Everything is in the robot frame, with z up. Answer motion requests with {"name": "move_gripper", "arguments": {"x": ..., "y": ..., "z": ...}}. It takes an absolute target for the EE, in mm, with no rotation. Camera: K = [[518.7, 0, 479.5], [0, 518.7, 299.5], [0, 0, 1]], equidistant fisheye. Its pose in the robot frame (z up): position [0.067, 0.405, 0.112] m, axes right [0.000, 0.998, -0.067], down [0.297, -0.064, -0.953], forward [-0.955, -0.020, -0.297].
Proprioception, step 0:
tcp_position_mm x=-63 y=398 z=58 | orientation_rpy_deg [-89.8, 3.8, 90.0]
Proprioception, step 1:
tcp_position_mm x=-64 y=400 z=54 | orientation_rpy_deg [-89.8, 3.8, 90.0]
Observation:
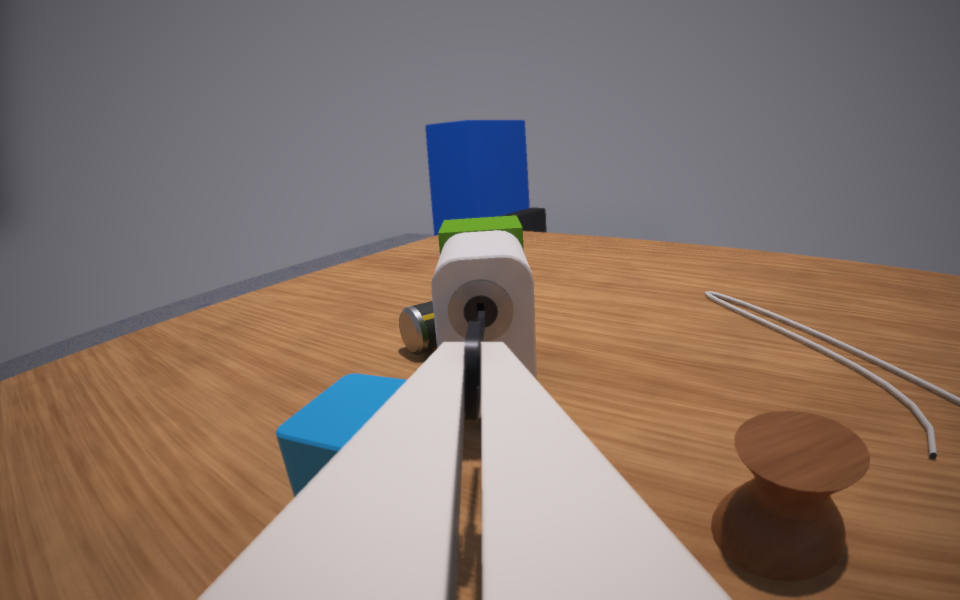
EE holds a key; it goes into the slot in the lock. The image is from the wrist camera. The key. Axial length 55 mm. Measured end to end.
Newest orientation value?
[-89.8, 3.8, 90.0]
